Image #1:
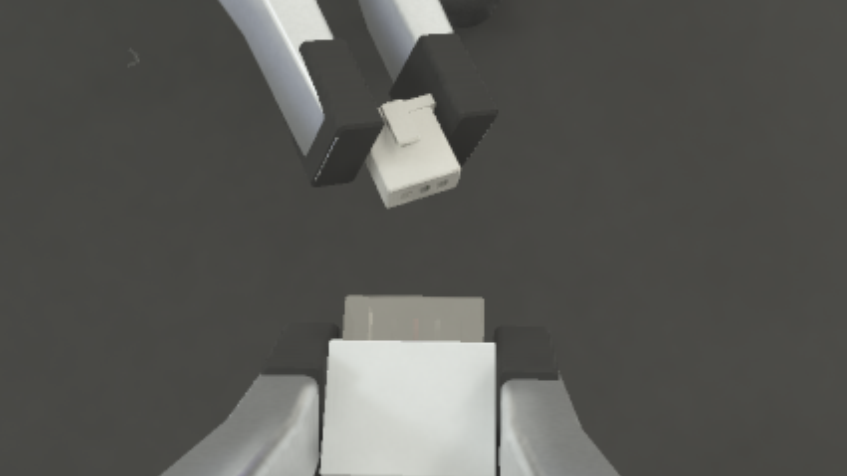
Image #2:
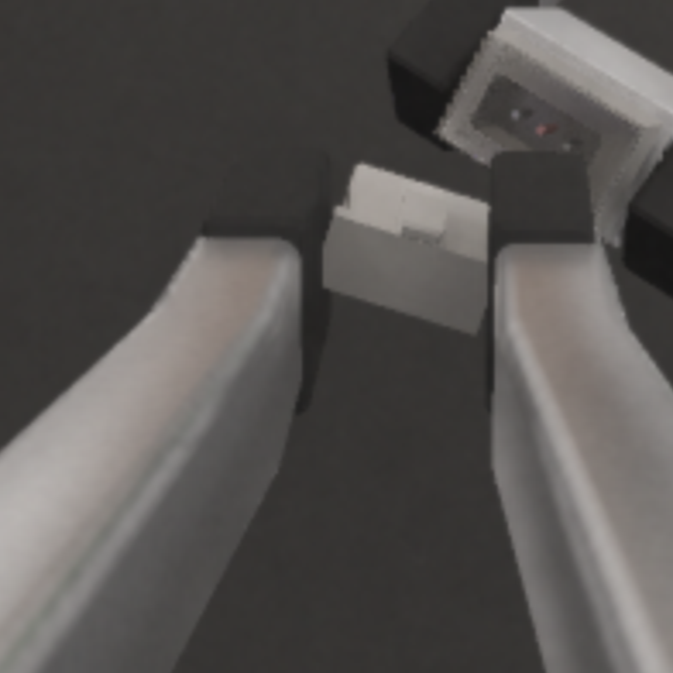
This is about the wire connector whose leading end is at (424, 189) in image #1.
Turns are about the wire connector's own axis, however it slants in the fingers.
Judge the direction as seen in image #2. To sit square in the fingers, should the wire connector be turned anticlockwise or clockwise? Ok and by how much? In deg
18 deg anticlockwise

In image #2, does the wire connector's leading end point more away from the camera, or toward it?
away

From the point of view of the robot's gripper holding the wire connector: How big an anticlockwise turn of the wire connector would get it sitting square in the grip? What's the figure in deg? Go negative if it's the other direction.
18

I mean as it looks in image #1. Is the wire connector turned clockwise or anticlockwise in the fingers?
anticlockwise
